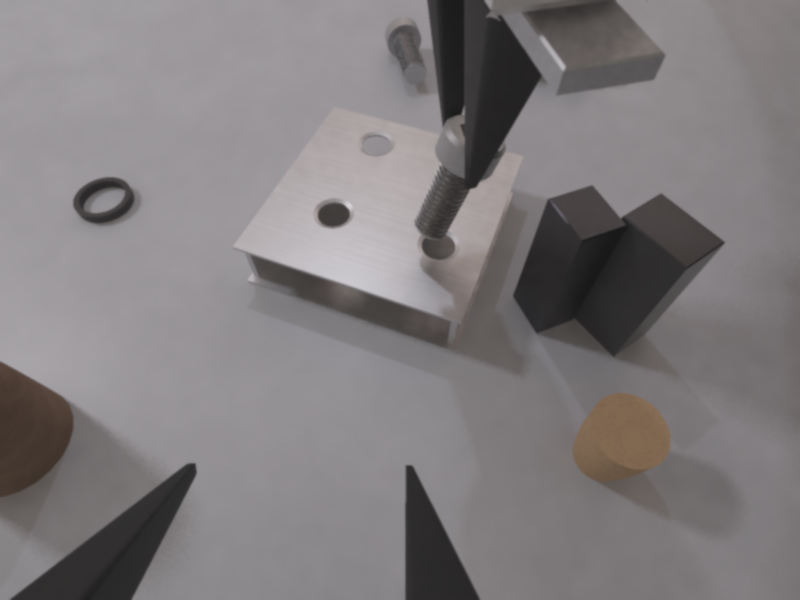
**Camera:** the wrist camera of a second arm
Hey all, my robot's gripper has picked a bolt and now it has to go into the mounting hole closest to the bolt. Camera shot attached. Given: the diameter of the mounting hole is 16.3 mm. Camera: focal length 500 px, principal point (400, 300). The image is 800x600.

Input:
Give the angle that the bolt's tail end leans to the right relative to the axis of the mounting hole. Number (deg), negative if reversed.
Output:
16
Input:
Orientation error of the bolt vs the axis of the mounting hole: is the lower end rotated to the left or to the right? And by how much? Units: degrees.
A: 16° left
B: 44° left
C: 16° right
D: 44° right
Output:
A
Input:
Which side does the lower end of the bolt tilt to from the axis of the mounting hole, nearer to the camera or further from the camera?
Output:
nearer
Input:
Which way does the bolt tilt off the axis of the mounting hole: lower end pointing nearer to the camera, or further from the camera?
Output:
nearer
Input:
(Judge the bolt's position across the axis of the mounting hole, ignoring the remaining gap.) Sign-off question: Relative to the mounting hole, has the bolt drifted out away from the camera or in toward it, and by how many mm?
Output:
In toward the camera, 2.0 mm
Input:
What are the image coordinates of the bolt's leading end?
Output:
(430, 227)
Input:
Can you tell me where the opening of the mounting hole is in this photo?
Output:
(438, 245)
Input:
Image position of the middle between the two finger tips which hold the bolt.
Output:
(459, 163)
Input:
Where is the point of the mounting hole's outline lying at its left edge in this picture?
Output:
(421, 243)
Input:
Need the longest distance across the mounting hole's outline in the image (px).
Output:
34 px
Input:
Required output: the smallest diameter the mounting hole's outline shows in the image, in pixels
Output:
27 px
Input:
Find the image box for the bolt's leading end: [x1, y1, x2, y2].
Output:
[414, 215, 445, 239]
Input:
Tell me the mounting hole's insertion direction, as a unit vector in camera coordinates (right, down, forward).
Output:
[-0.01, 0.54, 0.84]
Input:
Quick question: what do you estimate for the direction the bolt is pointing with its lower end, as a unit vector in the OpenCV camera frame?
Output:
[-0.29, 0.57, 0.77]
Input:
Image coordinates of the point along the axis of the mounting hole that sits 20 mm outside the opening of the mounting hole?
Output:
(441, 216)
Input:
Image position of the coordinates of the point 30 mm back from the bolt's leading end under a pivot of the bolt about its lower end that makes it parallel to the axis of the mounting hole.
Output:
(434, 177)
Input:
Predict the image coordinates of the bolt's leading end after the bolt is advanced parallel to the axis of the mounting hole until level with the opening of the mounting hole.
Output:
(428, 247)
